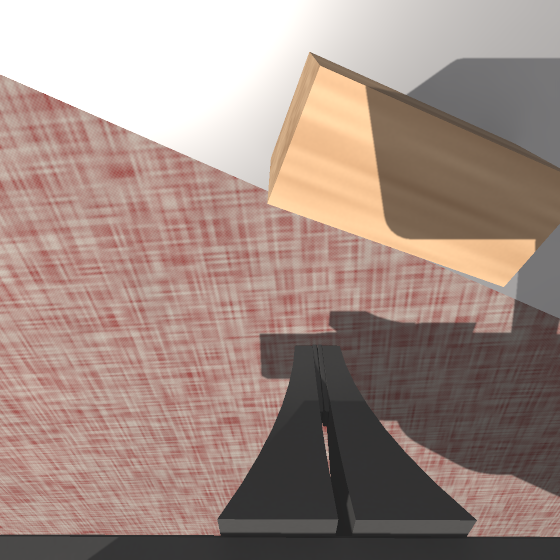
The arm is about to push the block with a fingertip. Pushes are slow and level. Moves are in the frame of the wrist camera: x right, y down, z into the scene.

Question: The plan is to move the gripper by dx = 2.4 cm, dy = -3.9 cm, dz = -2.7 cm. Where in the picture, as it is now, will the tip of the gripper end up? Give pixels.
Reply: (441, 194)

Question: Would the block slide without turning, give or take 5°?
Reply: No
